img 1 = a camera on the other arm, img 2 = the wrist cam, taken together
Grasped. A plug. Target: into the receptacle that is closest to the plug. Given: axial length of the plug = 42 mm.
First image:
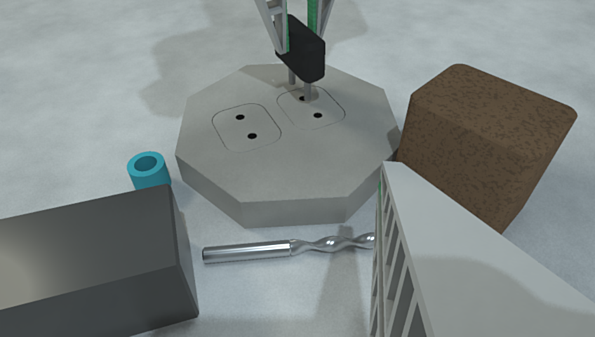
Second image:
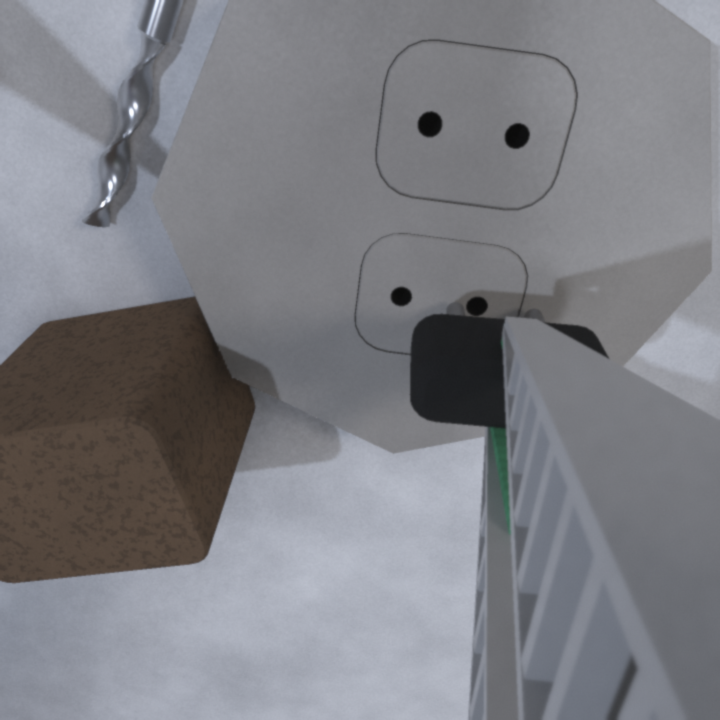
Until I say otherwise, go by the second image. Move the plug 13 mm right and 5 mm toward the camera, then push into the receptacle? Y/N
No. That move goes the wrong way. Swing the plug's rear end 3° away from the camera, pivoting on its tip. Roll it 4° clockwise, as seen from its rear end. Move the plug 13 mm left and 5 mm toward the camera. Then guide it straight in.
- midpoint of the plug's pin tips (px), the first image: (299, 91)
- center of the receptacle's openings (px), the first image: (310, 106)
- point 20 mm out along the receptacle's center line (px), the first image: (310, 77)
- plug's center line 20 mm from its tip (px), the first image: (299, 63)
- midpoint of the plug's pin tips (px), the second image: (493, 312)
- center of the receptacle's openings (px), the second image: (439, 301)
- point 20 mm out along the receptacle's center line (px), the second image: (444, 340)
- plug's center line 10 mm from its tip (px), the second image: (498, 330)
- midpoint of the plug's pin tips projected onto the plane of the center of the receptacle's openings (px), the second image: (492, 307)
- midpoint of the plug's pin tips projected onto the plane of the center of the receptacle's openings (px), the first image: (299, 95)

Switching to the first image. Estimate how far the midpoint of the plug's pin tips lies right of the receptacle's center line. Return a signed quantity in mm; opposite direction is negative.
-6
